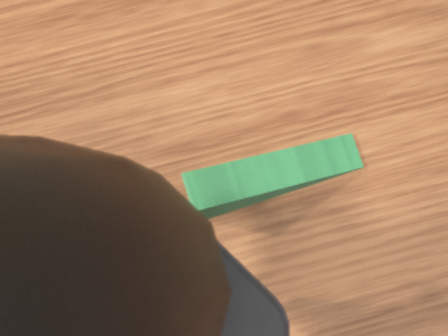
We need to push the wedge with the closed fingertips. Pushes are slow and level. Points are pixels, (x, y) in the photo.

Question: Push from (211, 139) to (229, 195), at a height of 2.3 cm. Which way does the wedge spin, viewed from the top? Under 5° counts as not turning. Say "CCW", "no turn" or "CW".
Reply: CCW
